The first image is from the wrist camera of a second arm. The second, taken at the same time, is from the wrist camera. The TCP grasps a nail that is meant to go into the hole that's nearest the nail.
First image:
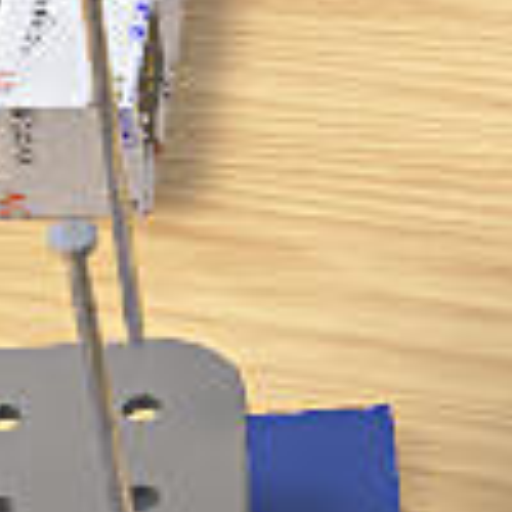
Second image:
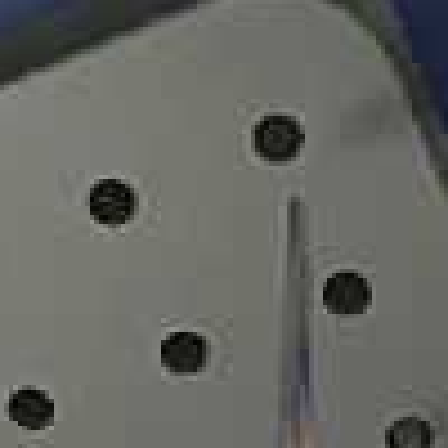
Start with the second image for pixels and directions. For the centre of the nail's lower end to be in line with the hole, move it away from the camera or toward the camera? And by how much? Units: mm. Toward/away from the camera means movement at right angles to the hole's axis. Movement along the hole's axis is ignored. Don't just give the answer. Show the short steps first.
The second image: tip at (295, 198), hole at (278, 138)
The first image: tip at (138, 354), hole at (141, 407)
Let g be the gap along the axis, d the offset away from the second image's camera, and s the offset to the right in the second image
s ≈ 1.9 mm
In the second image it looks 4.8 mm out along the axis: 0.33 g + 0.94 d - 0.02 s = 4.8
In the first image it looks 5.9 mm out along the axis: 0.79 g - 0.51 d - 0.34 s = 5.9
Solving: g = 9.5 mm, d = 1.8 mm
Answer: toward, 1.8 mm
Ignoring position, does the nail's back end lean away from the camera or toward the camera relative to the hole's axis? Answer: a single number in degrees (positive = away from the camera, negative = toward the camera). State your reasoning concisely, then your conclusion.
If it were straight, the nail would be seen about 21° from end-on
It's seen about 21° from end-on
Its back end leans 21 - 21 = 0°
Answer: 0
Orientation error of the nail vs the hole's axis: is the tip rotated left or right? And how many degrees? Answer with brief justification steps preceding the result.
Tip at (295, 198)
30 mm back along its center line: (295, 362)
If it were straight, that would be at (283, 363)
The difference has a component of 11.8 px right
At about 15.04 px/mm, that's 11.8 / 15.04 = 0.8 mm
Its back end leans asin(0.8 / 30) = 2° that way, so its tip points left
Answer: left, 2 degrees
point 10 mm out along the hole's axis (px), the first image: (130, 337)
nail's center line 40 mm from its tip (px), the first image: (95, 34)
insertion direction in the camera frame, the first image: [0.01, 0.70, 0.72]
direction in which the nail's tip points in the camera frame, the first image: [-0.01, 0.69, 0.72]
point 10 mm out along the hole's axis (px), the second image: (273, 179)
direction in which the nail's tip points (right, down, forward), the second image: [0.00, -0.42, 0.91]
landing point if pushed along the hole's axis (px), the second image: (298, 159)
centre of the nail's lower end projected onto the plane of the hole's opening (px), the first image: (149, 420)
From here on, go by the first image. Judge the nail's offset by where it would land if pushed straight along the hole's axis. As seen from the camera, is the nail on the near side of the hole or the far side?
near
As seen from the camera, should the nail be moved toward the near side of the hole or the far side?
far
